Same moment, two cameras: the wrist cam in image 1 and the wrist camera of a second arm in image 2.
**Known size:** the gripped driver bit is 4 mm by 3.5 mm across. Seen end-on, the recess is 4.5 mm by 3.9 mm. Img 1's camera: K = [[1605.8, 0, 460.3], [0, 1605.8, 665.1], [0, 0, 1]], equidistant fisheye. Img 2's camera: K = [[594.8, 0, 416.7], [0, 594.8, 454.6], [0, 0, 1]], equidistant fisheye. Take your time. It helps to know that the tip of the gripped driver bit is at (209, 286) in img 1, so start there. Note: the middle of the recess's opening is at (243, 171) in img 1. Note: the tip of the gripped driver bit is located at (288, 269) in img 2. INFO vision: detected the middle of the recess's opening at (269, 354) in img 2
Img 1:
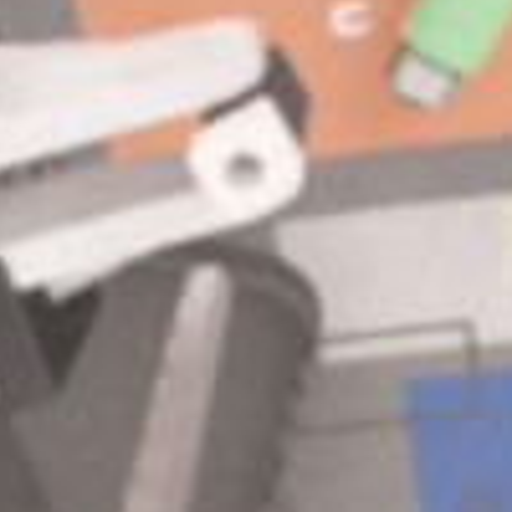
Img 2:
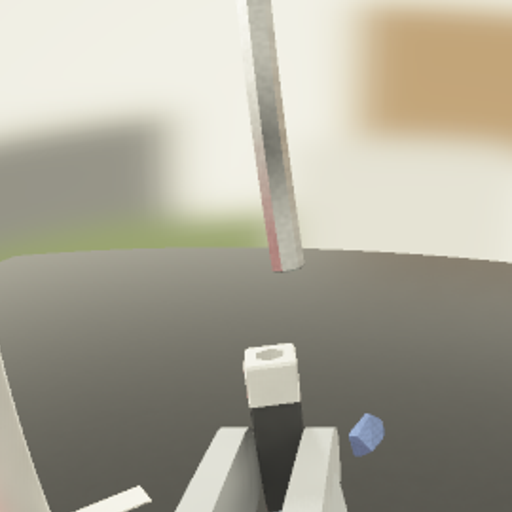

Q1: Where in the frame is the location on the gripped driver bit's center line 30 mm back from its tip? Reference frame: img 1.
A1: (169, 446)

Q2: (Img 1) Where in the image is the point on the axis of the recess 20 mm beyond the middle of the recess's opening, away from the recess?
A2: (223, 267)

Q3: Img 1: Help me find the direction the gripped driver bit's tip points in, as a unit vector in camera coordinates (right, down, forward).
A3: [-0.05, -0.56, 0.82]

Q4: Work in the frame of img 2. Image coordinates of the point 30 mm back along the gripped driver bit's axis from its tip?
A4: (256, 30)

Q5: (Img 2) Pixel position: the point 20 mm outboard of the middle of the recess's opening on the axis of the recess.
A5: (254, 209)

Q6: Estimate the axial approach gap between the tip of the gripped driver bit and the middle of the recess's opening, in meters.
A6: 0.0126 m

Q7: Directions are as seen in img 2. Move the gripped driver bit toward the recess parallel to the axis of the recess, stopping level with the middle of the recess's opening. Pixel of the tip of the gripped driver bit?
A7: (297, 362)

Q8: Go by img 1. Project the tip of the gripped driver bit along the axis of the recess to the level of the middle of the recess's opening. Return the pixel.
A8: (223, 225)

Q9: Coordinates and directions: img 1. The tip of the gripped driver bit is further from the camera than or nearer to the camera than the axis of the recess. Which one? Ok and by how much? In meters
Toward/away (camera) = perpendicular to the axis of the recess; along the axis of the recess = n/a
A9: further, 0.0055 m

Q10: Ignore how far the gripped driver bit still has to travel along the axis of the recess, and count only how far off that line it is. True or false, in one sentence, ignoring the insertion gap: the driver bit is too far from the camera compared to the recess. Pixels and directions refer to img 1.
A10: True, it is too far from the camera.

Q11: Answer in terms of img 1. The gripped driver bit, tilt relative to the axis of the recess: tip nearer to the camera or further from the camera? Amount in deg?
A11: further, 5°

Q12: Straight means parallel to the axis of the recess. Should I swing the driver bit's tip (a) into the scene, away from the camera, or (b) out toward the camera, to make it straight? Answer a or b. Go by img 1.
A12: b
